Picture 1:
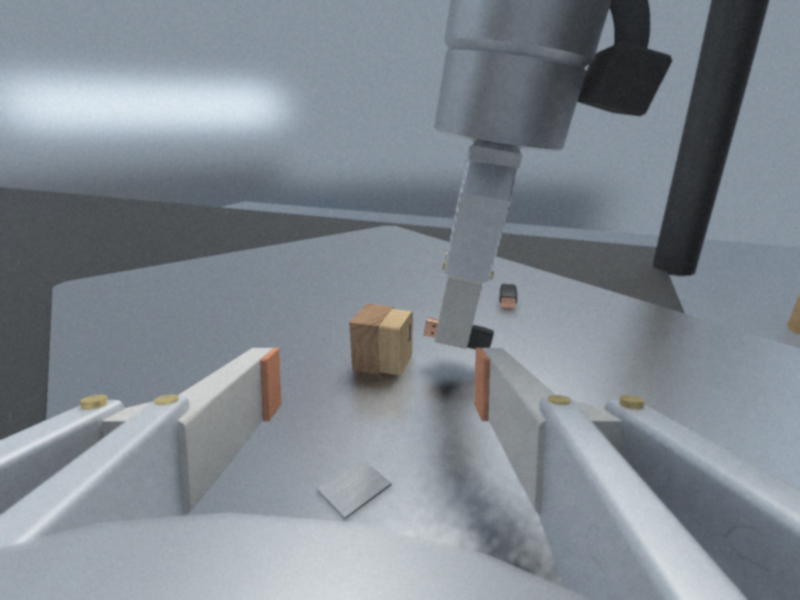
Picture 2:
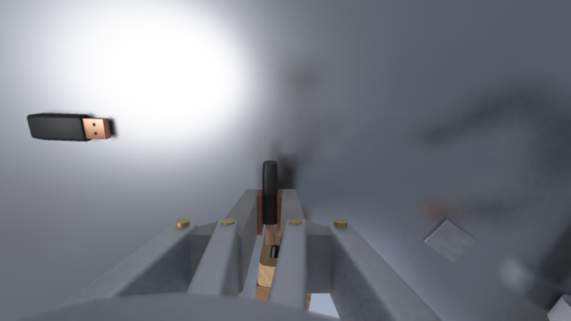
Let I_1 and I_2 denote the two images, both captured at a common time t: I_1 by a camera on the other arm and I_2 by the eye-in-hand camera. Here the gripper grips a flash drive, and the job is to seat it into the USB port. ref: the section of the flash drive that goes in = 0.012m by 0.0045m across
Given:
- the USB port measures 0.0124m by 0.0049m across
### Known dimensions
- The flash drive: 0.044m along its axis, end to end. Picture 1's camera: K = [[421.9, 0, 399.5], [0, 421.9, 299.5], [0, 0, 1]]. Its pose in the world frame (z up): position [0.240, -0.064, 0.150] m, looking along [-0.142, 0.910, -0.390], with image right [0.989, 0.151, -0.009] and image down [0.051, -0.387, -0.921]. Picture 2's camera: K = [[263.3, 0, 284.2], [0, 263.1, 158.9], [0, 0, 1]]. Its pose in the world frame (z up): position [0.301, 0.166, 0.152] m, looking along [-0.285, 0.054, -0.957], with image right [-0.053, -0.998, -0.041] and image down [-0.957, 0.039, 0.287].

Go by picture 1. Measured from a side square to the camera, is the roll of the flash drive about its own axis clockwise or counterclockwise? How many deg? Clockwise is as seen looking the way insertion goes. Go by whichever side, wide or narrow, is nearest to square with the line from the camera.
30 degrees counterclockwise
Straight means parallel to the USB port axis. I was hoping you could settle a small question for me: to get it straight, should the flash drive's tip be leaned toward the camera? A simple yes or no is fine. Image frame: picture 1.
No
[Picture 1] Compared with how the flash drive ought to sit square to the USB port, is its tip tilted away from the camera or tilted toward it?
Toward it
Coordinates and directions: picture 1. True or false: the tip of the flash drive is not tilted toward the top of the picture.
False
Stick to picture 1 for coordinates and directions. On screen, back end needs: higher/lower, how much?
Higher, 5°
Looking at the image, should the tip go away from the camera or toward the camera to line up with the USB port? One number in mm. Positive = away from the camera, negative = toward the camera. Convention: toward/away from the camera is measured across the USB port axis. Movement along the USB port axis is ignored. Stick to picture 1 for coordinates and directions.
0
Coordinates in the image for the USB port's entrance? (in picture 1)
x=409, y=332
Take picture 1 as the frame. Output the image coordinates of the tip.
x=425, y=326
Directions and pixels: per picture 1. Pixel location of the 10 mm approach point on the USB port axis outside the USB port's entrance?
x=424, y=334
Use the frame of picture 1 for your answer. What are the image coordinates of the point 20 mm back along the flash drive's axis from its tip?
x=455, y=332
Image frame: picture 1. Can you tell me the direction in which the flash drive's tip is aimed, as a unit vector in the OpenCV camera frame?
[-0.97, -0.21, 0.12]
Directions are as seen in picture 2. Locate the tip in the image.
x=270, y=240
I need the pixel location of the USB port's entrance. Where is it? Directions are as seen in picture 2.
x=274, y=251
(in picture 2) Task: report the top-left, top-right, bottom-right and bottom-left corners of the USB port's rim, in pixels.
x=271, y=244, x=279, y=245, x=278, y=258, x=269, y=257
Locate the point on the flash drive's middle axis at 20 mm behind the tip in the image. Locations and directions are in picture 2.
x=270, y=205
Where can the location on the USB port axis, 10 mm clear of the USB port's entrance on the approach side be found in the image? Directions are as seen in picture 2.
x=276, y=236
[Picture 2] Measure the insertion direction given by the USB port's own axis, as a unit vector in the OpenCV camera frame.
[-0.10, 0.95, 0.29]
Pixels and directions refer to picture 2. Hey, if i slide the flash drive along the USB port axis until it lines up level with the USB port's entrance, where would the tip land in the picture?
x=269, y=255
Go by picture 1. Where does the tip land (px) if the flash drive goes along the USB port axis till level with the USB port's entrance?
x=410, y=324
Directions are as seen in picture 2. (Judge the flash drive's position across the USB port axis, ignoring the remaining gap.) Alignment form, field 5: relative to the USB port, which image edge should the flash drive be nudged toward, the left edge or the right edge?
Right edge
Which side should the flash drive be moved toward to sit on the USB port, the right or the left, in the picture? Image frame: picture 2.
right
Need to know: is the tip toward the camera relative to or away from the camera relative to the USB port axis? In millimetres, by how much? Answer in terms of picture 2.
5 mm toward
